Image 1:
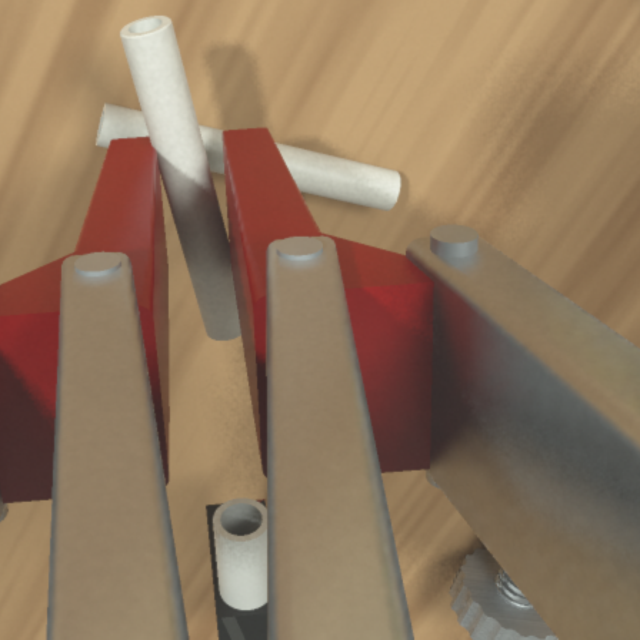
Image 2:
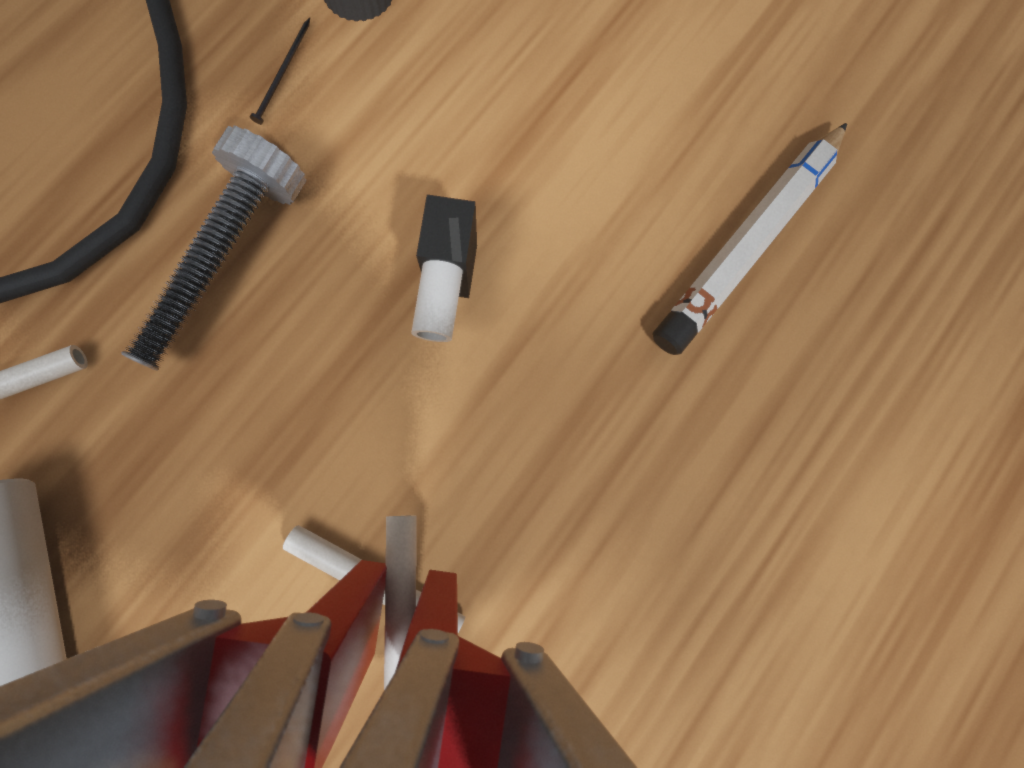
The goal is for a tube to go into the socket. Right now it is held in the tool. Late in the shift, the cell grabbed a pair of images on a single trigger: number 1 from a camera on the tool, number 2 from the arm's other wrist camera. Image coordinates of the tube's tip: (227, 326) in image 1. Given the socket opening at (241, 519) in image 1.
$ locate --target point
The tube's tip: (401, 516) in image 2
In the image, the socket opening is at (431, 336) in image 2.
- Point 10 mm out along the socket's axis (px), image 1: (238, 479)
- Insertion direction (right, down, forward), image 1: [0.07, 0.87, 0.49]
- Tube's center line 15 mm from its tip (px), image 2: (400, 581)
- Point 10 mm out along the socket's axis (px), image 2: (425, 374)
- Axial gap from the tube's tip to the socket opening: 45.3 mm
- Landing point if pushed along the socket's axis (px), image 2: (431, 334)
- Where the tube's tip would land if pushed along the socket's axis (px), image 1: (242, 527)
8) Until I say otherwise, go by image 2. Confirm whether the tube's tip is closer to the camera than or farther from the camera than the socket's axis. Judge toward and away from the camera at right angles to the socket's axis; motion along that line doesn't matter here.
Closer
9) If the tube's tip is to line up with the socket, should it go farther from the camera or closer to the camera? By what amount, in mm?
1.9 mm farther
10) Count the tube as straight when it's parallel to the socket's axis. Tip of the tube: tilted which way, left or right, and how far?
9° to the left
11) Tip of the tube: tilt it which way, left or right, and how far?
9° to the right
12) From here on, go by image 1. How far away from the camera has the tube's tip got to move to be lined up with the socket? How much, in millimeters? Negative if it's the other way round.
1.9
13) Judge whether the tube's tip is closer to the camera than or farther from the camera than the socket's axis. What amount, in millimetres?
1.9 mm closer
